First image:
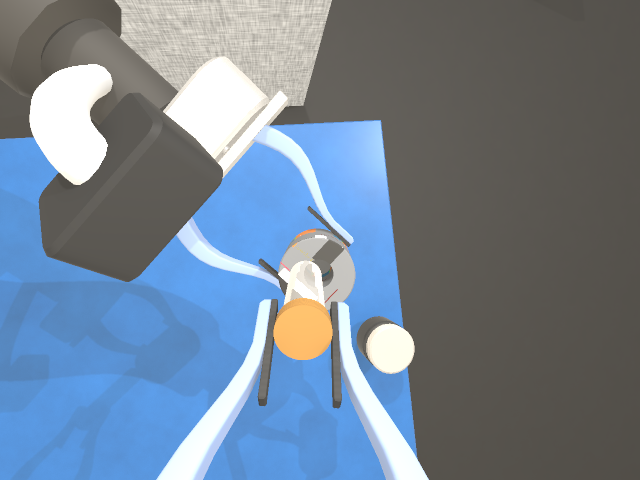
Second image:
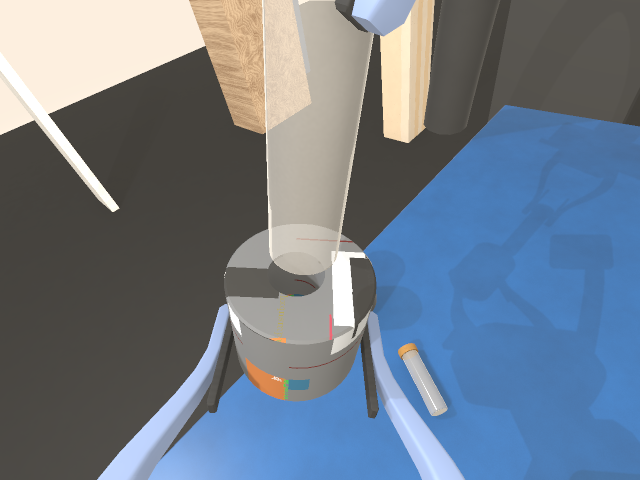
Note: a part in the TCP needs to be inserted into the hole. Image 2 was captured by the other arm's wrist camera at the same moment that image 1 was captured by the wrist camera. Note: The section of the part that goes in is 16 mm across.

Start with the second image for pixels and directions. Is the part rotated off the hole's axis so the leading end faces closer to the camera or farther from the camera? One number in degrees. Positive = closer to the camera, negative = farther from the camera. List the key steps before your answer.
Leading end at [303, 252]
30 mm back along its center line: [311, 131]
If it were straight, that would be at [310, 134]
The difference has a component of 3.2 px farther from the camera
At about 2.77 px/mm, that's 3.2 / 2.77 = 1.2 mm
Its tail end leans asin(1.2 / 30) = 2° that way, so its leading end points closer to the camera
=> 2
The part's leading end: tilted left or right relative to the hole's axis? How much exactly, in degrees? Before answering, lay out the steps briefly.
Leading end at [303, 252]
30 mm back along its center line: [311, 131]
If it were straight, that would be at [310, 134]
The difference has a component of 0.7 px right
At about 5.73 px/mm, that's 0.7 / 5.73 = 0.1 mm
Its tail end leans asin(0.1 / 30) = 0° that way
=> 0°
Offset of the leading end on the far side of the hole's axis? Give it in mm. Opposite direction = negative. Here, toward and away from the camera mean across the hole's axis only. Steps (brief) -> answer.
The second image: leading end at [303, 252], hole at [296, 272]
The first image: leading end at [305, 275], hole at [318, 274]
Let g be the gap along the axis, d the offset away from the second image's camera, and s the offset to the right in the second image
s ≈ 1.6 mm
In the second image it looks 4.9 mm out along the axis: 0.63 g + 0.77 d - 0.01 s = 4.9
In the first image it looks -6.6 mm across the axis (right is positive): 0.74 d - 0.67 s = -6.6
Solving: g = 16.9 mm, d = -7.5 mm
=> -7.5
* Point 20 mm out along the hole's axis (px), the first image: [318, 284]
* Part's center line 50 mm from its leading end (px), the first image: [303, 316]
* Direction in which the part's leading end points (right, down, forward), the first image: [-0.03, -0.19, 0.98]
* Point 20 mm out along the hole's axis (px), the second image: [298, 220]
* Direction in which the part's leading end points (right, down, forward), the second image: [-0.08, 0.73, 0.68]
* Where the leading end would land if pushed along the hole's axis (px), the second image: [300, 294]
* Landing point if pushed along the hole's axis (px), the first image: [306, 267]
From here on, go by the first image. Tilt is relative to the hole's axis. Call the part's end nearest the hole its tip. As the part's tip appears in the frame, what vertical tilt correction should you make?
Tip tilted down
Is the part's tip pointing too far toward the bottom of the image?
No
